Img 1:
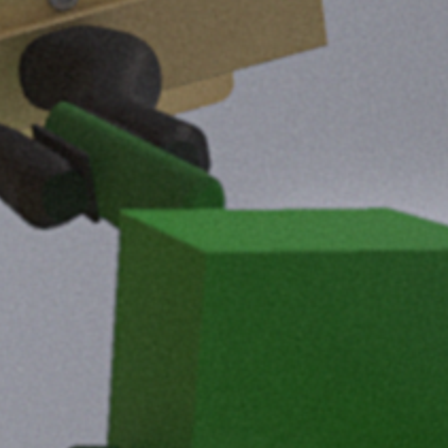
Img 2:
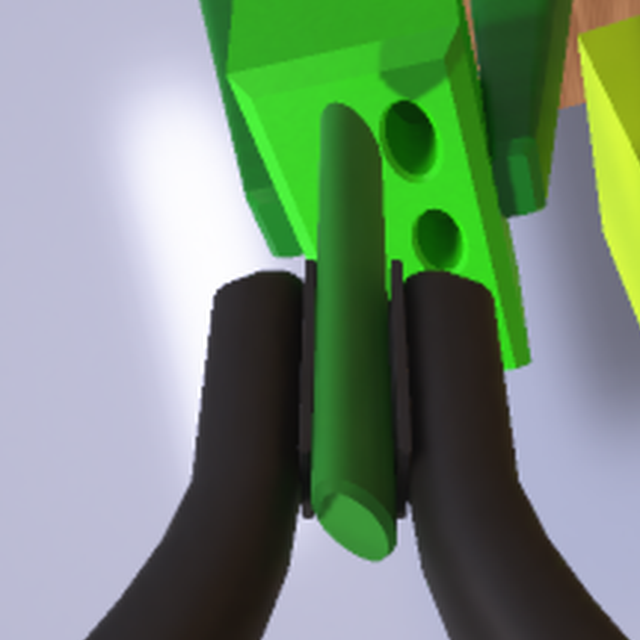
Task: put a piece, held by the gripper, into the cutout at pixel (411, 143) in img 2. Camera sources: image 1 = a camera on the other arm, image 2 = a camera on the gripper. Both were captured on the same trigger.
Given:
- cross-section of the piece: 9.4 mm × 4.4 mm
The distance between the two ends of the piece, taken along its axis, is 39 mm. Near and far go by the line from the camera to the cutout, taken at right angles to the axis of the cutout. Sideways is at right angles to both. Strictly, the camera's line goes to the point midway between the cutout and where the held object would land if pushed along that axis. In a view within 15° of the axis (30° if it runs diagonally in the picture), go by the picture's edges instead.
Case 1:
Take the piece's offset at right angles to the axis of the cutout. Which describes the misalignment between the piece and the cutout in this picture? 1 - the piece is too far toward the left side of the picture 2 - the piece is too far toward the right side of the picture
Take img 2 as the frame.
1
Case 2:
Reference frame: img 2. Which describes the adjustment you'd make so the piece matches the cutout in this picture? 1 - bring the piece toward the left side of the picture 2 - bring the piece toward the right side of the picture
2
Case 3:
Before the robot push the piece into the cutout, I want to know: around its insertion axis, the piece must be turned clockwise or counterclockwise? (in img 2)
Clockwise
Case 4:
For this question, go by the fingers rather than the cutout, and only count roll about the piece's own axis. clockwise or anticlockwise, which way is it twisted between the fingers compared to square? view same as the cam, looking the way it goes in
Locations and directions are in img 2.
anticlockwise
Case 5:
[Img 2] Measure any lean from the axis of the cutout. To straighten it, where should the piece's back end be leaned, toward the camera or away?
It should be leaned away from the camera.
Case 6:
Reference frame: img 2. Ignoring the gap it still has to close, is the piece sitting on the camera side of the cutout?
Yes
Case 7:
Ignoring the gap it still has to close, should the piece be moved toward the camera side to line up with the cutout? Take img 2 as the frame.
No
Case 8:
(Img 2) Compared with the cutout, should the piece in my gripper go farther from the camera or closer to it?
It should go farther from the camera.
